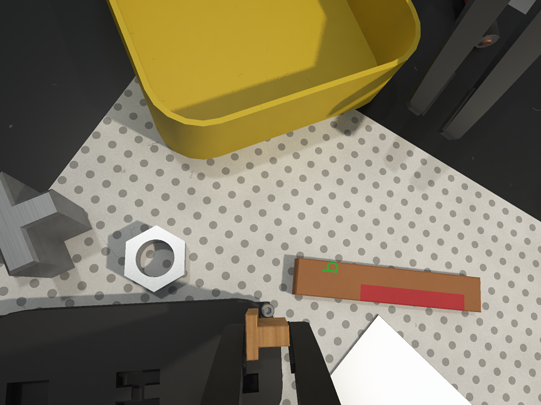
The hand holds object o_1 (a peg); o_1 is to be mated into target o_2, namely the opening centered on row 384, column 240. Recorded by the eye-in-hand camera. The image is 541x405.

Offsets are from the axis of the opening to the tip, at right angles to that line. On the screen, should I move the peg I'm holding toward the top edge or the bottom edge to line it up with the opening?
bottom
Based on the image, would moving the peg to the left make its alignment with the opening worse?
No
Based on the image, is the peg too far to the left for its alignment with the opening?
No
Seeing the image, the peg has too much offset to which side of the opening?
The right
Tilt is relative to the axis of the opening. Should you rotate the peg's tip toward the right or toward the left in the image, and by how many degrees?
Toward the left, 8°
